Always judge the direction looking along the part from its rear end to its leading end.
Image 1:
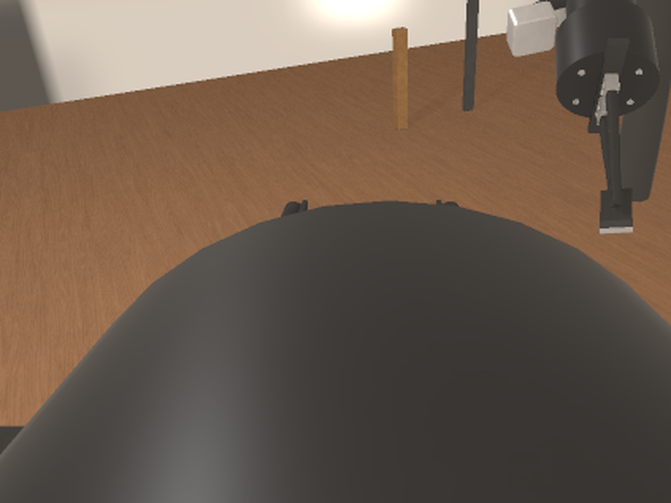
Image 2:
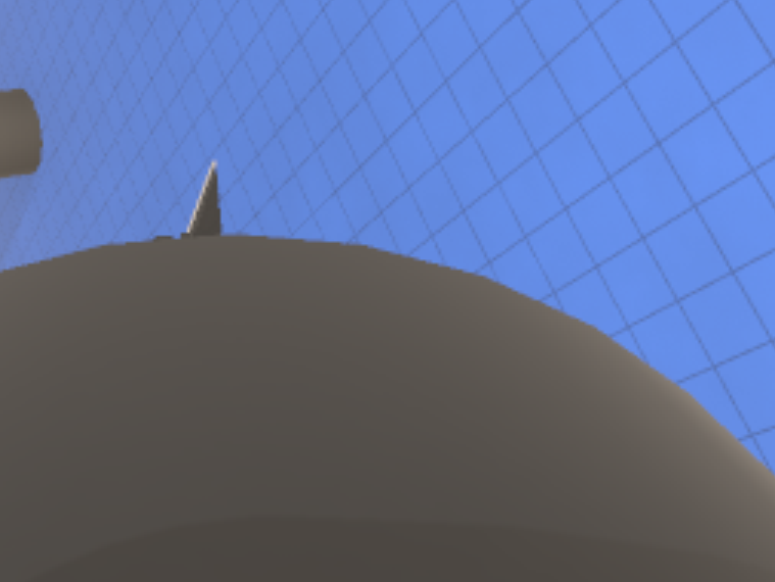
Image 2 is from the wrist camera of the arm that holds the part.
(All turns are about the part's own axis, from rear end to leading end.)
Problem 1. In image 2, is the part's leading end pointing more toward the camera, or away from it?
Away
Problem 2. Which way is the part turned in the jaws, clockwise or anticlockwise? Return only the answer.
Clockwise
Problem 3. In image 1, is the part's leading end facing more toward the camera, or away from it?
Toward
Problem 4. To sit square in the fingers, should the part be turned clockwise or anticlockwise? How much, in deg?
19° anticlockwise
